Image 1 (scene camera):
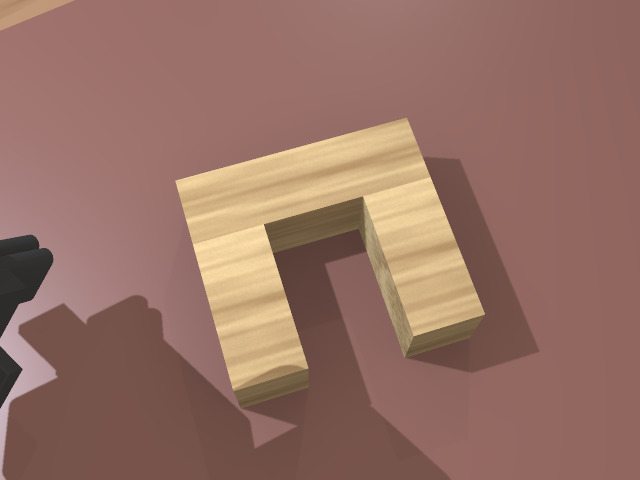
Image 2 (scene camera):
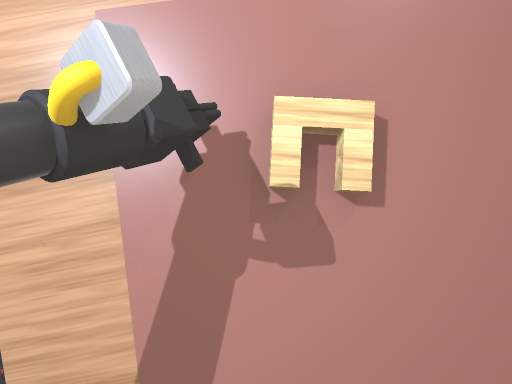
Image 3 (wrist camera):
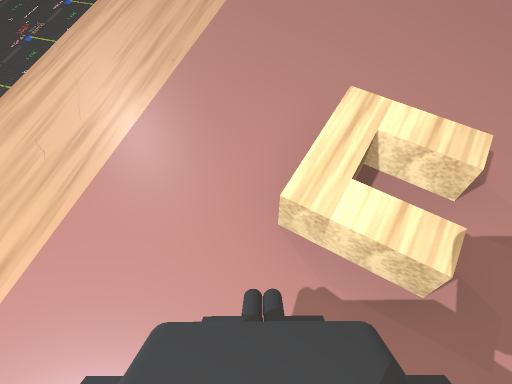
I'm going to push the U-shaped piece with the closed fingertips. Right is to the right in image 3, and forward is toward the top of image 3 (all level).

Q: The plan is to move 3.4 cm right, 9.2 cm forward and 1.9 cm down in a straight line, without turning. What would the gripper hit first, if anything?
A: The U-shaped piece
